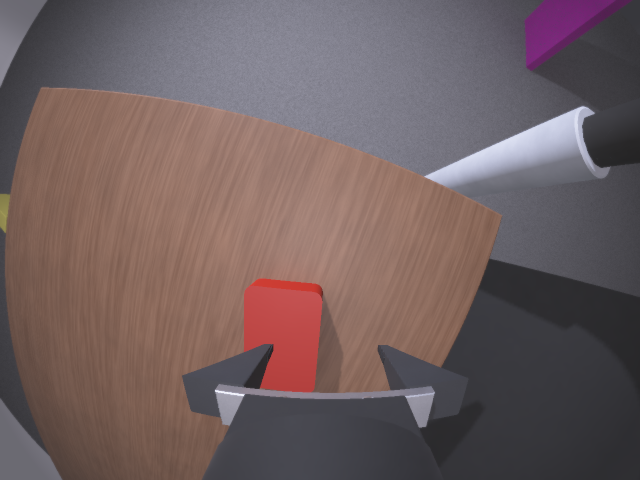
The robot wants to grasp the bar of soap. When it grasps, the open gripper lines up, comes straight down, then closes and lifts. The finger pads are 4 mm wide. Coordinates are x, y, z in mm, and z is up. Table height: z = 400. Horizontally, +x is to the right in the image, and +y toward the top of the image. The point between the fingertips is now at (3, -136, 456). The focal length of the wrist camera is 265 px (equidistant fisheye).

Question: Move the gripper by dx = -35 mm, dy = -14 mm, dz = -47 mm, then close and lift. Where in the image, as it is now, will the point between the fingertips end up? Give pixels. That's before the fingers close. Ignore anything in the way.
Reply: (283, 336)

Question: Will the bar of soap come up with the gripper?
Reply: Yes.

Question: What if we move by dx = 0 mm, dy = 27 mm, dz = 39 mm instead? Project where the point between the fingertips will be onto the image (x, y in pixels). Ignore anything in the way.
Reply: (325, 335)

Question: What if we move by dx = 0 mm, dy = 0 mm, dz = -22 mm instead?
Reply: (325, 334)

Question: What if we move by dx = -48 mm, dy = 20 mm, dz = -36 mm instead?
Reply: (262, 301)

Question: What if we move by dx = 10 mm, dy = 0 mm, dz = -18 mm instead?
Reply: (339, 337)

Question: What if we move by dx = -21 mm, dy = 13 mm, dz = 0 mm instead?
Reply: (291, 330)

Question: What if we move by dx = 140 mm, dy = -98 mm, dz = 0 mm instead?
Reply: (481, 428)

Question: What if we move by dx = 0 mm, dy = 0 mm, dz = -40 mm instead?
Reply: (325, 324)

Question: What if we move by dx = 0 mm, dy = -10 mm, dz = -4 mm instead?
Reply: (325, 359)
